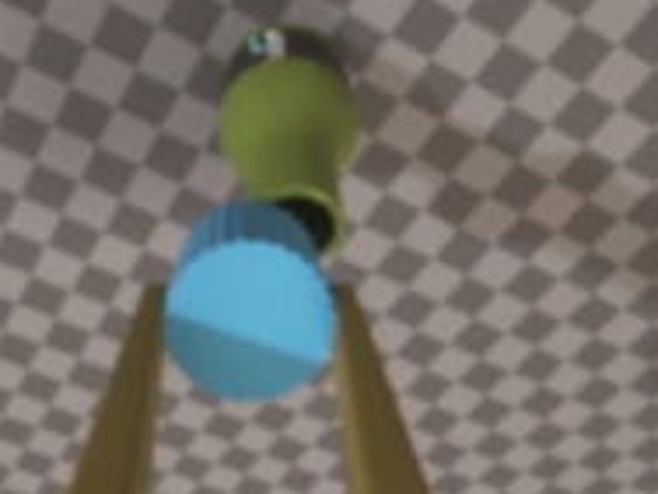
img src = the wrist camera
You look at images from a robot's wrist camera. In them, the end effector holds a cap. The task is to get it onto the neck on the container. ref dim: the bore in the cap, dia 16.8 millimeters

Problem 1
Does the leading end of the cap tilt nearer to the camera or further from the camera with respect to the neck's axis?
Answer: further
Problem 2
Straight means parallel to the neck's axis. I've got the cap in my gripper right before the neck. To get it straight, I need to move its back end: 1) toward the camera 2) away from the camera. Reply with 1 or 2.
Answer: 2
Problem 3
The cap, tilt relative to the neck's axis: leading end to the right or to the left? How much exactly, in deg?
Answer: left, 1°
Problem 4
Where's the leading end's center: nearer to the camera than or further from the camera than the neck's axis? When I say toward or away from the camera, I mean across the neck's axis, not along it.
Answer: further
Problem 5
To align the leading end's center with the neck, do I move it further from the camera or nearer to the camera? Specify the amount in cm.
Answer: nearer, 0.4 cm
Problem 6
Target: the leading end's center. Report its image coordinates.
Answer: [247, 269]
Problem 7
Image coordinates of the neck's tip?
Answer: [296, 229]
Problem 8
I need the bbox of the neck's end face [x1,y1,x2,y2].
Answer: [246, 187, 345, 267]
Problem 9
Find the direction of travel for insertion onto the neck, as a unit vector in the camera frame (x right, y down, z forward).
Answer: [0.00, -0.59, 0.81]
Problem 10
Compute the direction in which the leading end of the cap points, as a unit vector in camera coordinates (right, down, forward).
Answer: [-0.01, -0.24, 0.97]
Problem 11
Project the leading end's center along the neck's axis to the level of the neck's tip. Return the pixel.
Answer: [247, 248]
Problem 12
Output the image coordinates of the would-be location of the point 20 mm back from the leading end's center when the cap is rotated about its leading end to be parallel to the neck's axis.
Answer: [247, 357]
